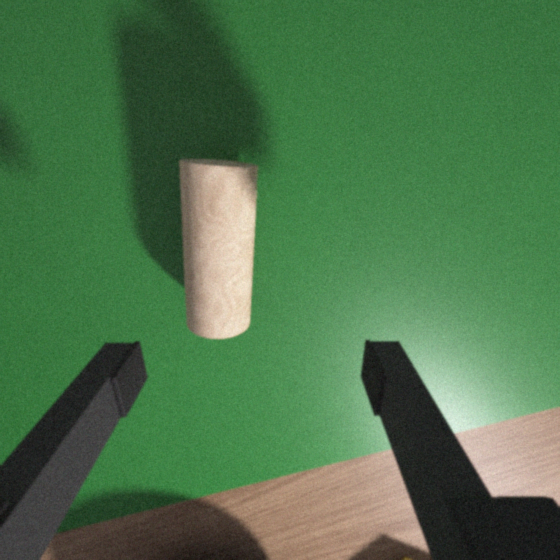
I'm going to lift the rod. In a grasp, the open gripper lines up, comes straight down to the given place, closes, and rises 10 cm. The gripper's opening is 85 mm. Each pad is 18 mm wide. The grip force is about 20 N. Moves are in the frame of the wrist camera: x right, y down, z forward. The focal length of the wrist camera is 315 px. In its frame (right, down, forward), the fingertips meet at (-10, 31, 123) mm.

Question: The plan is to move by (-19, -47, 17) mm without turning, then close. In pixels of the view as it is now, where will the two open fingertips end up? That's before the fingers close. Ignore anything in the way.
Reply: (117, 244) and (308, 243)

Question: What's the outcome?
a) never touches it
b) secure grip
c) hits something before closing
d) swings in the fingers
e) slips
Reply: b
